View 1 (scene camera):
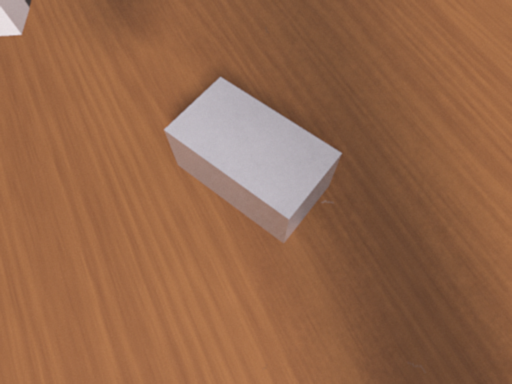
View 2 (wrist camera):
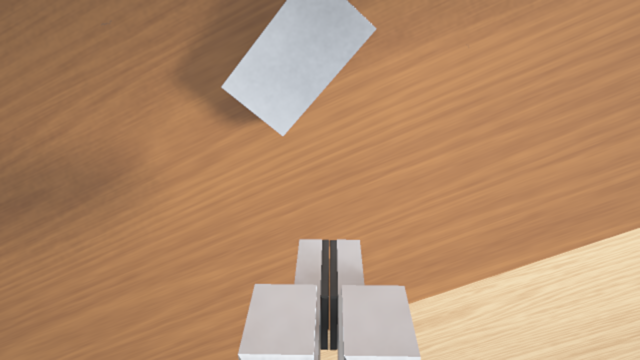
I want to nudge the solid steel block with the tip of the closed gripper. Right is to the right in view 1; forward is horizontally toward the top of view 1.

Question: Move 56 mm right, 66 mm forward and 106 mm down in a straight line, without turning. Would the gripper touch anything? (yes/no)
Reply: yes
